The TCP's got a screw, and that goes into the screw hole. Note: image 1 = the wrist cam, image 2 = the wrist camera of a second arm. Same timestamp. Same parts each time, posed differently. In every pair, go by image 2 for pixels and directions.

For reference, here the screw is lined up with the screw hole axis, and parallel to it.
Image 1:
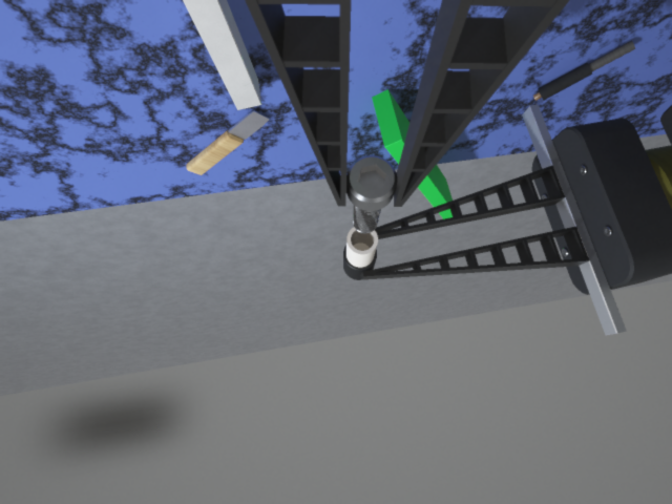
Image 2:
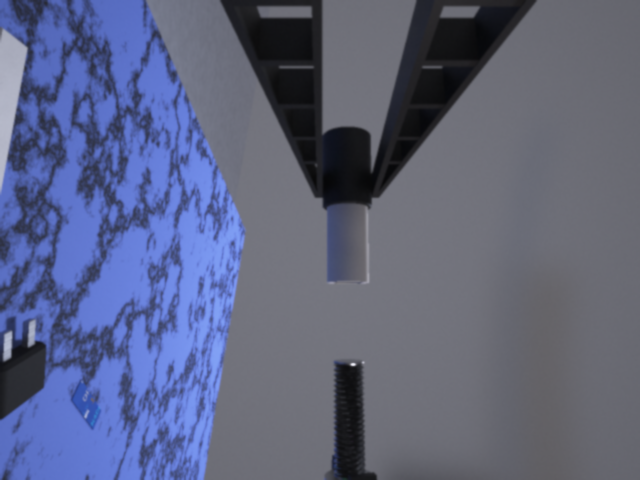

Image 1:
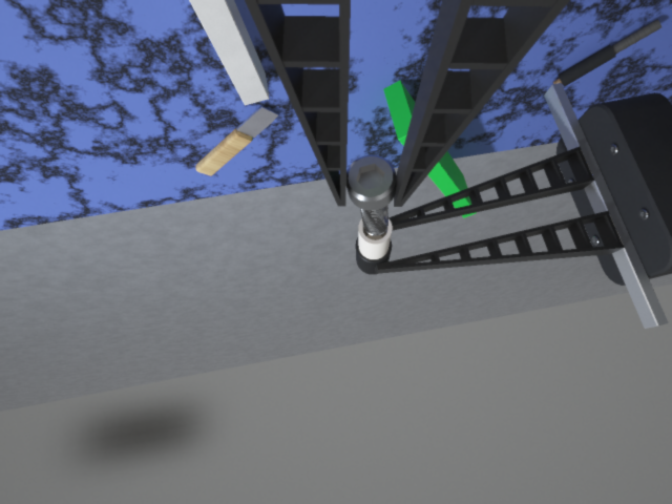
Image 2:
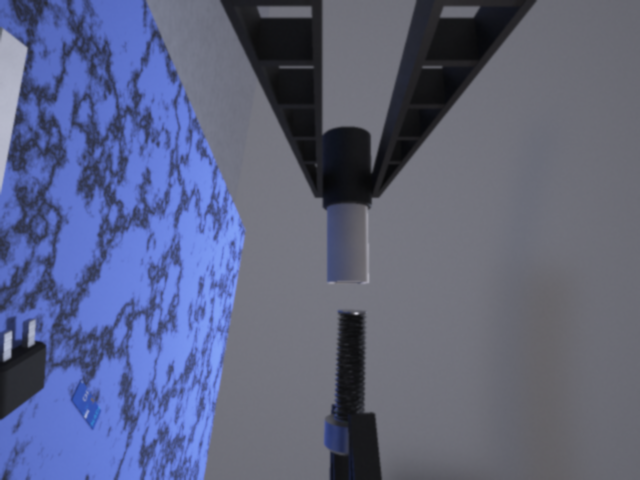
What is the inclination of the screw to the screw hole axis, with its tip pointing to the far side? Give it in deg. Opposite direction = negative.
-3
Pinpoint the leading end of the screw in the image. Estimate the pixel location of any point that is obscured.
[352, 310]
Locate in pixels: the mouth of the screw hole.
[347, 282]

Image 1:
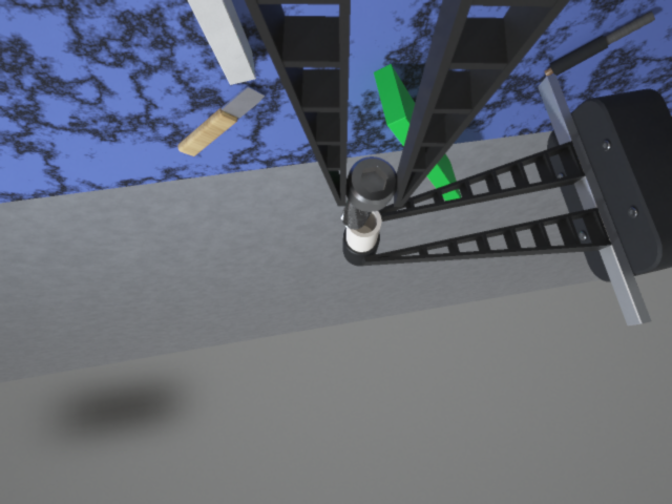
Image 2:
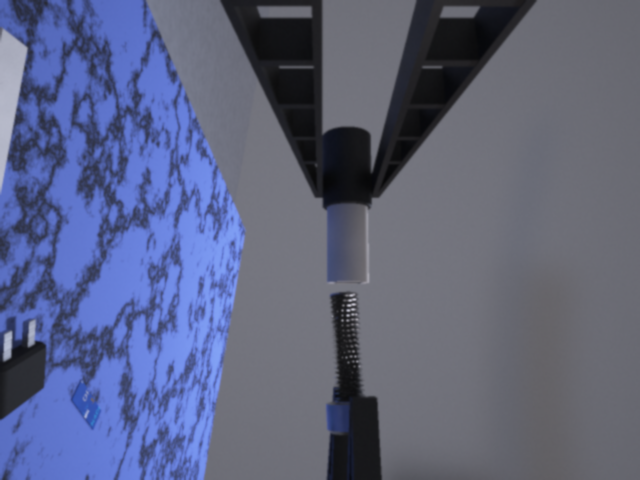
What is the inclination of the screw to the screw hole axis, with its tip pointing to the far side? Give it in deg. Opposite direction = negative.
6
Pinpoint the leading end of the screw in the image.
[343, 293]
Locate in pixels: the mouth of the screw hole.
[347, 282]

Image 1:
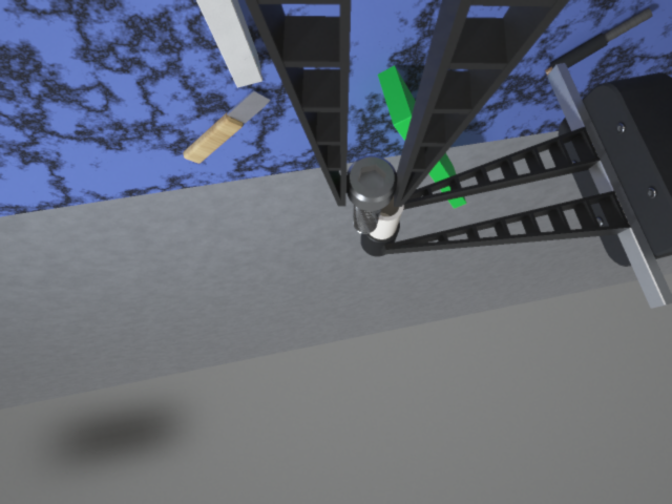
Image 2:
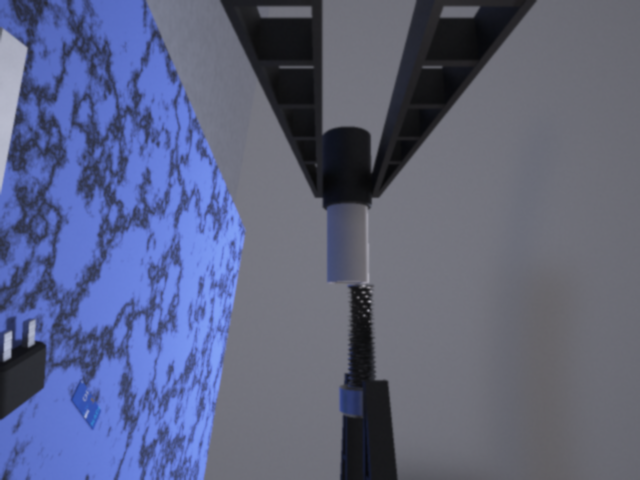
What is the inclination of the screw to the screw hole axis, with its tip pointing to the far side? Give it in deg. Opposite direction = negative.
0
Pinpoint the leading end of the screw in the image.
[360, 284]
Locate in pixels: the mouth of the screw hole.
[347, 282]

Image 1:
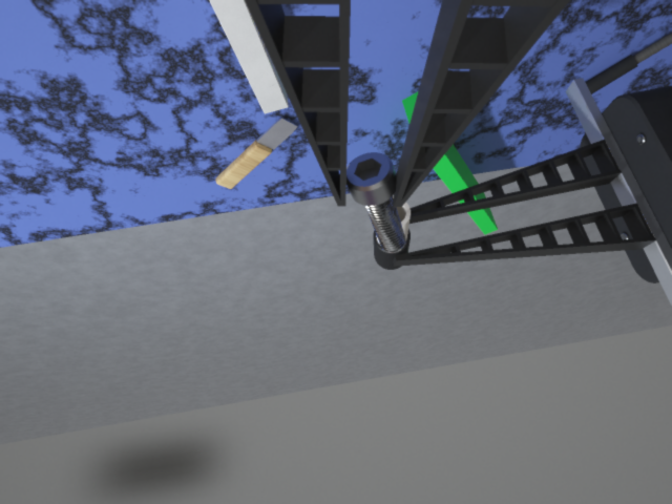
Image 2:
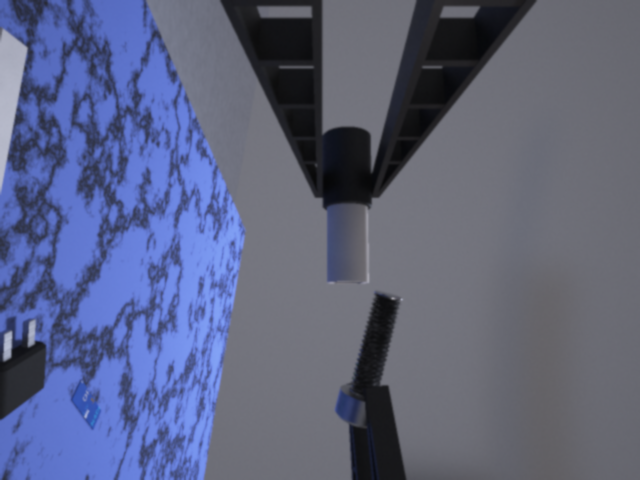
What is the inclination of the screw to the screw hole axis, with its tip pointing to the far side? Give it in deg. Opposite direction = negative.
-7
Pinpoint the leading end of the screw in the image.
[388, 294]
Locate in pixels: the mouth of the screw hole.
[347, 282]
